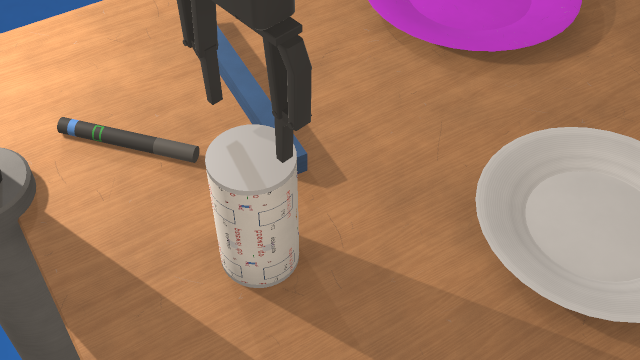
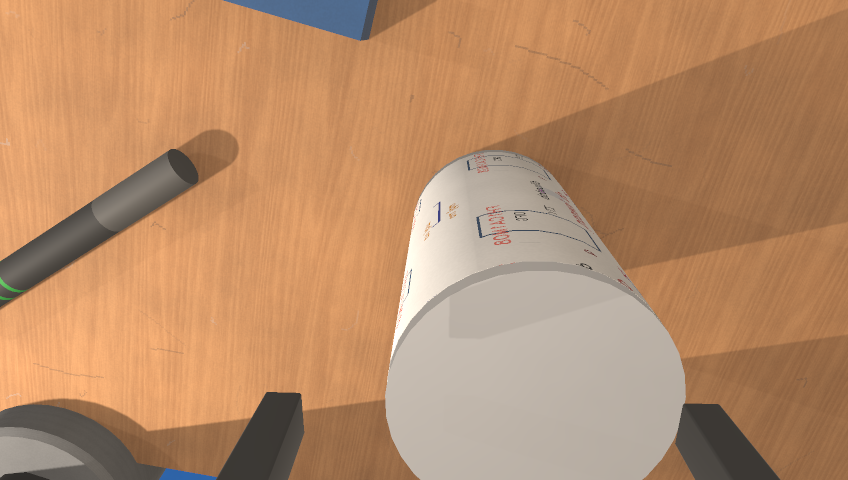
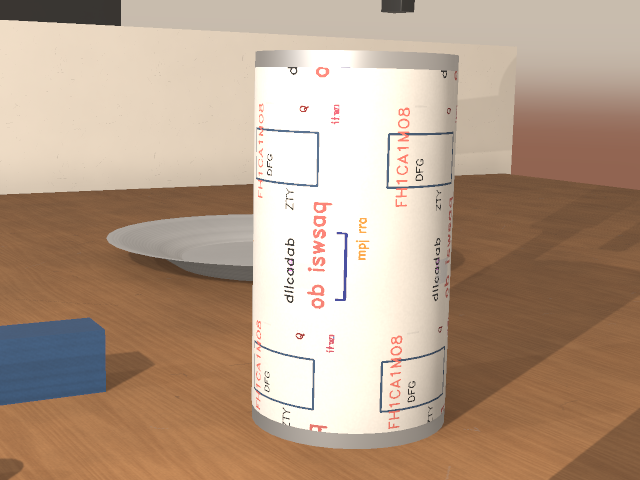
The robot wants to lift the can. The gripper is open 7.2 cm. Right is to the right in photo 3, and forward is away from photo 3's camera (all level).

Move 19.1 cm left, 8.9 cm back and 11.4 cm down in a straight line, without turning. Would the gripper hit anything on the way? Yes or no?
Yes
